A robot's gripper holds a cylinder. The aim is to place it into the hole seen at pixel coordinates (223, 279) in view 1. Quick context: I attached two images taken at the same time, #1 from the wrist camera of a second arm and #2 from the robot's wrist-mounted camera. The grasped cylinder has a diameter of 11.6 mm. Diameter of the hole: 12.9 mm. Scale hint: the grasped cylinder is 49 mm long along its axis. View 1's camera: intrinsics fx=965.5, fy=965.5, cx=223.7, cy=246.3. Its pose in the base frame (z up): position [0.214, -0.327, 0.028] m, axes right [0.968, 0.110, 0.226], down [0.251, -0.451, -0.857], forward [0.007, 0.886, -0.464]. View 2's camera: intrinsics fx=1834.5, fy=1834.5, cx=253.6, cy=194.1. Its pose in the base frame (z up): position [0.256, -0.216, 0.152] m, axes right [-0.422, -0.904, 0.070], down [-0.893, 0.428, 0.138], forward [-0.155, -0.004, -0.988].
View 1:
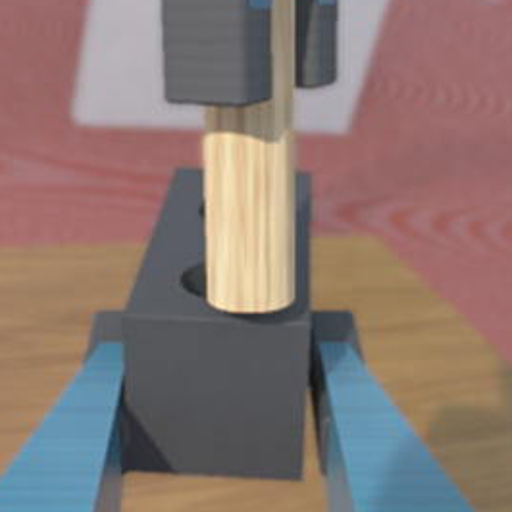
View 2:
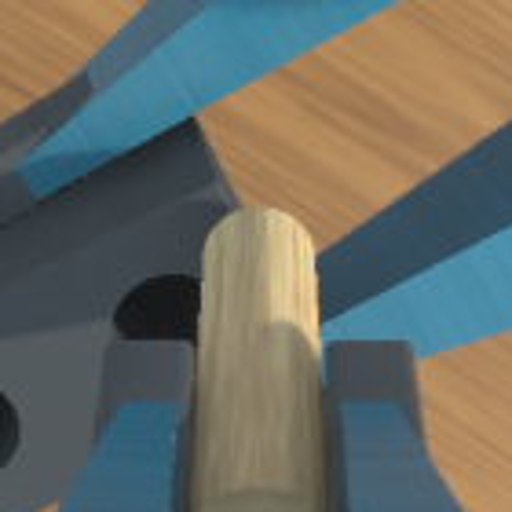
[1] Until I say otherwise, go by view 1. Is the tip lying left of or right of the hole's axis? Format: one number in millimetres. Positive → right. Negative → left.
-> 3.9
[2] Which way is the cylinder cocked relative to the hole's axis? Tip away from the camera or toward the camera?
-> Toward
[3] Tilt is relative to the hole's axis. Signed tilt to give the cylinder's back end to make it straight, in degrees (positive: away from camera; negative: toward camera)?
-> -10°
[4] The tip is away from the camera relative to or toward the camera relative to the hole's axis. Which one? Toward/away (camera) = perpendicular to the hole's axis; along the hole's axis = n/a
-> Toward
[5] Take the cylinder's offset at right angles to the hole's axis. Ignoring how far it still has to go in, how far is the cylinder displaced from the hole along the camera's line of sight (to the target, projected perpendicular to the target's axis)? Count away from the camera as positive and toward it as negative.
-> -12.5 mm
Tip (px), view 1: [251, 298]
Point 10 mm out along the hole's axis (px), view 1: [223, 217]
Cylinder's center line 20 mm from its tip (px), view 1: [249, 151]
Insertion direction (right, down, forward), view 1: [0.00, 0.90, 0.43]
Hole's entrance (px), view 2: [171, 328]
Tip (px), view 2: [258, 256]
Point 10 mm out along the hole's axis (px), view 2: [181, 369]
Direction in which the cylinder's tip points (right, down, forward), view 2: [0.00, -0.45, 0.89]
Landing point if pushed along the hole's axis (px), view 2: [253, 243]
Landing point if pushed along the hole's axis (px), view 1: [250, 322]
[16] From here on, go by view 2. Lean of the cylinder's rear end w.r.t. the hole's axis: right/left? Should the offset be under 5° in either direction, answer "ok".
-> Left
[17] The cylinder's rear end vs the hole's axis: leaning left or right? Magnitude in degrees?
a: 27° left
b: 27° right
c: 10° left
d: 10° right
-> c
